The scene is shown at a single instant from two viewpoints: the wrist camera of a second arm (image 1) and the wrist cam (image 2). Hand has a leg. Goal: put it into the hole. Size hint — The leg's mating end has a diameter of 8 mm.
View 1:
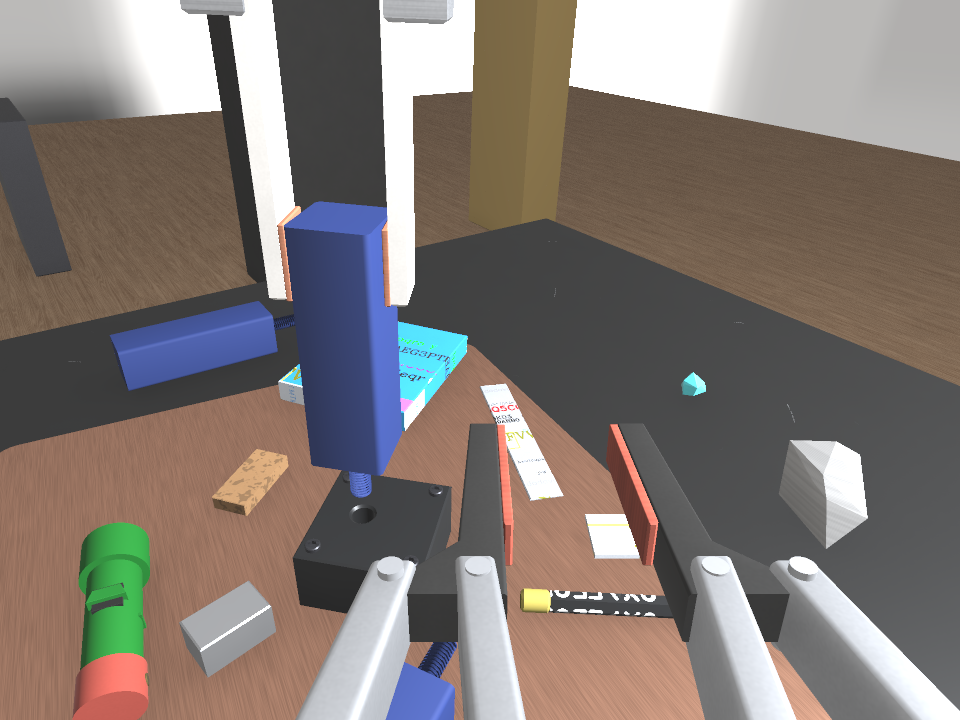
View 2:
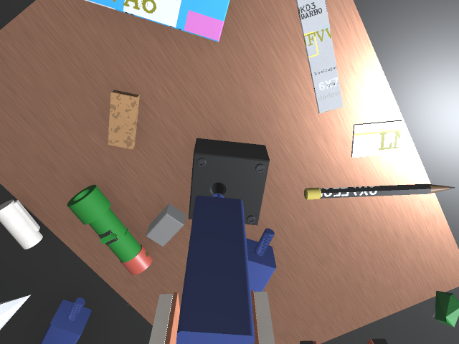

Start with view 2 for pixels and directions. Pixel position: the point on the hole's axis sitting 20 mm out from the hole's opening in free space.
(217, 205)
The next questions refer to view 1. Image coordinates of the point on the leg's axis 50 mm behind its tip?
(353, 379)
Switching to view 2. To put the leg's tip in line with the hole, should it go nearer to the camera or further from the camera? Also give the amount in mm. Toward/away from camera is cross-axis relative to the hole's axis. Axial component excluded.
0.0 mm
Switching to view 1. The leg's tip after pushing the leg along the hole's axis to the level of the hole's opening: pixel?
(363, 513)
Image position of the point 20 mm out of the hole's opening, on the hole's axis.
(360, 474)
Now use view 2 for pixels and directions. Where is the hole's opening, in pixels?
(218, 189)
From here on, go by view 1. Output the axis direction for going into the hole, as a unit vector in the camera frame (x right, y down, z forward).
[-0.03, 0.86, 0.51]
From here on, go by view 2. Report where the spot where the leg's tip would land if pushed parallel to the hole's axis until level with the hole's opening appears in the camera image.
(218, 189)
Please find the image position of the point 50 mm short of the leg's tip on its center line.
(216, 250)
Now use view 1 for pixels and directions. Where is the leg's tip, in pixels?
(361, 491)
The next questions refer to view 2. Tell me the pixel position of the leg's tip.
(217, 198)
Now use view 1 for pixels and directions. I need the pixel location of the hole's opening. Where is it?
(363, 513)
